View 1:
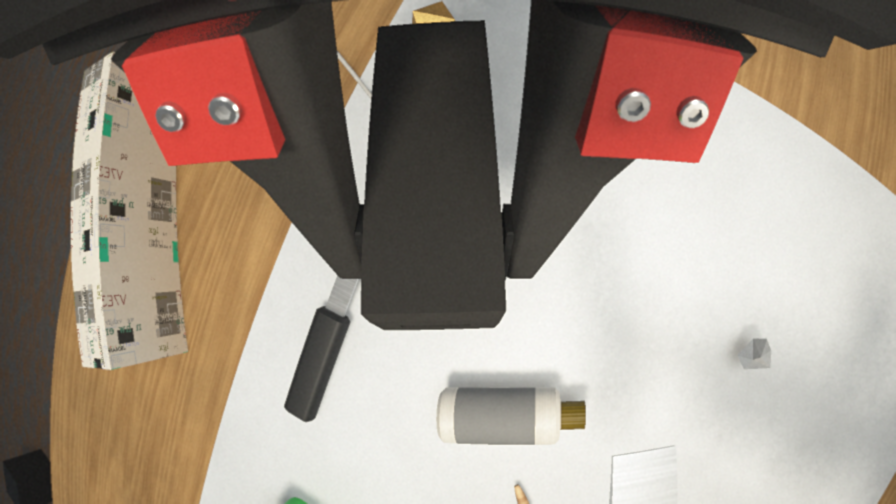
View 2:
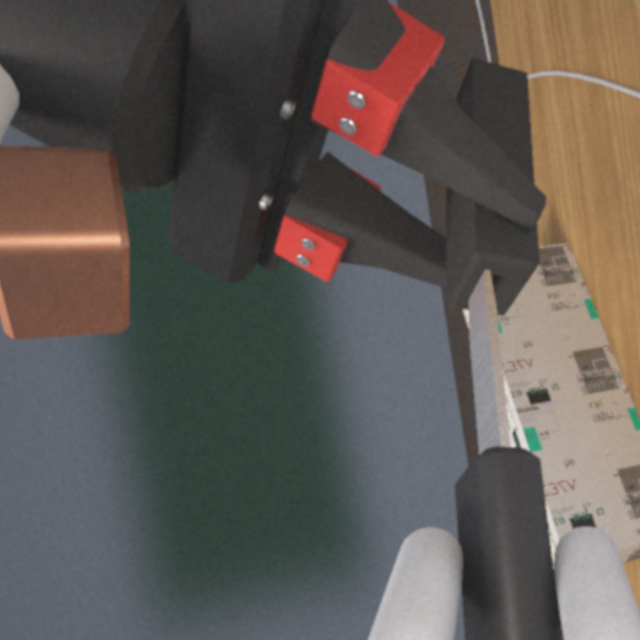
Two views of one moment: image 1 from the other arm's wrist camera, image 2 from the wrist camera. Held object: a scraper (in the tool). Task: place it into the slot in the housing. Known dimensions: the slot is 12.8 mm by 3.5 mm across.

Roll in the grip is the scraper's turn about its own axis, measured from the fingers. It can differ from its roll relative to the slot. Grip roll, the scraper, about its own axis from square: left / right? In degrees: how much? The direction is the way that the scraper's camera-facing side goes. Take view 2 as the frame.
20° right
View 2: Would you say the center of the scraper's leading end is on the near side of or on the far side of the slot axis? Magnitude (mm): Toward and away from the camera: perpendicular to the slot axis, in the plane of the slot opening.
35.8 mm to the near side
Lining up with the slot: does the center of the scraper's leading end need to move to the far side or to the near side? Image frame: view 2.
Far side
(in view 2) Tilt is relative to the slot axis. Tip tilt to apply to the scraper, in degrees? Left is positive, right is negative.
-3°
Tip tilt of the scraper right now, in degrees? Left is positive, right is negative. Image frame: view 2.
+3°
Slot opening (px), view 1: (435, 326)
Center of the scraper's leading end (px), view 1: (644, 451)
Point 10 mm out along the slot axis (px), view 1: (436, 380)
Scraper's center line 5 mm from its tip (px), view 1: (644, 480)
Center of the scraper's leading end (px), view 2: (479, 285)
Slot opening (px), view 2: (491, 289)
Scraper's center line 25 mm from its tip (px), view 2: (489, 398)
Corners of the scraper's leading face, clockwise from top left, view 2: (485, 269), (489, 270), (473, 300), (468, 299)
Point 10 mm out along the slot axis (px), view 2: (492, 323)
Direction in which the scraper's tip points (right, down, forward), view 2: [-0.09, -0.89, 0.45]
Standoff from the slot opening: 23.0 mm
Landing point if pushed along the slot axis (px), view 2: (477, 194)
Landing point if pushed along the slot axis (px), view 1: (636, 305)
